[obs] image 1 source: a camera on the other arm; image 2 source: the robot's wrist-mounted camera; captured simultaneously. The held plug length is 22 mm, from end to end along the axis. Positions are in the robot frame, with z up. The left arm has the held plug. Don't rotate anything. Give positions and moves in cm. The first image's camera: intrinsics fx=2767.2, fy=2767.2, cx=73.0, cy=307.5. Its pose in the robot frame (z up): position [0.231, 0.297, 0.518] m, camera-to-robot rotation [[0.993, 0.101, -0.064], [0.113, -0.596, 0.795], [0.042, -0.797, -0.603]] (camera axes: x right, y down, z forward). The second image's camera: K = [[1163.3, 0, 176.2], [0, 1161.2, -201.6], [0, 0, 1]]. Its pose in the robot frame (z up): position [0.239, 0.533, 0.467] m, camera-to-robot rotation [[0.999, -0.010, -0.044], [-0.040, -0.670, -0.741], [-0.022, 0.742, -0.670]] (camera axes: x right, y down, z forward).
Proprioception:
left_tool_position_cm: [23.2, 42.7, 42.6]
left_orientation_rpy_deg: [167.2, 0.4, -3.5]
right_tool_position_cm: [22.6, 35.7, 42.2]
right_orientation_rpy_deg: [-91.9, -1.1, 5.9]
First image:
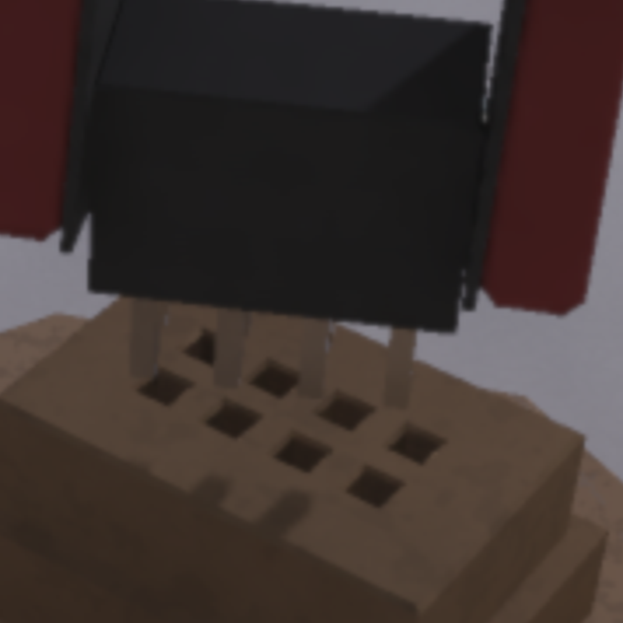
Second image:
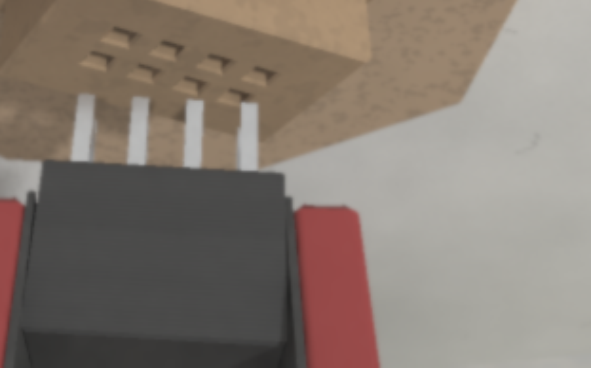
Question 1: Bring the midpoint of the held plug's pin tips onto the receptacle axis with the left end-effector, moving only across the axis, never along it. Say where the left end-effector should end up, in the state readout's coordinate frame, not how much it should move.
[23.3, 42.8, 42.6]
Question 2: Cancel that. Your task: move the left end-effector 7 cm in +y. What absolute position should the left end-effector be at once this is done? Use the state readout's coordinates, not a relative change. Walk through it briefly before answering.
Now at [23.2, 42.7, 42.6]
Move by [0.0, 7.0, 0.0]
x: 23.2 + 0.0 = 23.2
y: 42.7 + 7.0 = 49.7
z: 42.6 + 0.0 = 42.6
Final answer: [23.2, 49.7, 42.6]
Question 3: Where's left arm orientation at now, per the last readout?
[167.2, 0.4, -3.5]
